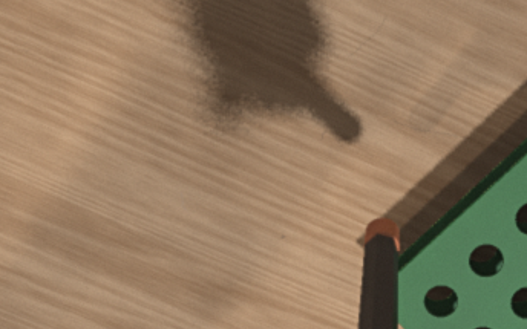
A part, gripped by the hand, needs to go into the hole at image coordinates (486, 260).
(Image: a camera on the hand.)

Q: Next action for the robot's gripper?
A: Tilt the part's back end 3° to the right and 11° toward the viewer, pivoting on its leading end. Move the part 32.4 mm to the right and 25.1 mm away from the viewer. Then push it straight in.
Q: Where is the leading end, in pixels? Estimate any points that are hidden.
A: [382, 231]
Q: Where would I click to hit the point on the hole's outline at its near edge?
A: [483, 244]
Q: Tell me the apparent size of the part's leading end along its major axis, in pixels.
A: 28
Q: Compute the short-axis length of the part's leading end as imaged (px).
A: 25
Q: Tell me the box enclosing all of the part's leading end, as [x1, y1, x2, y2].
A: [368, 219, 396, 243]
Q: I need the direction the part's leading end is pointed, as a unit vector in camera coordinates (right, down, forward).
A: [0.04, -0.44, 0.90]
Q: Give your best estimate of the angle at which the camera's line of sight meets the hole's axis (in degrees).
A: 18
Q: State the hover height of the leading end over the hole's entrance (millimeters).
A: 28.6
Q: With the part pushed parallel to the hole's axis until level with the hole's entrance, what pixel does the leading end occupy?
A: [383, 211]
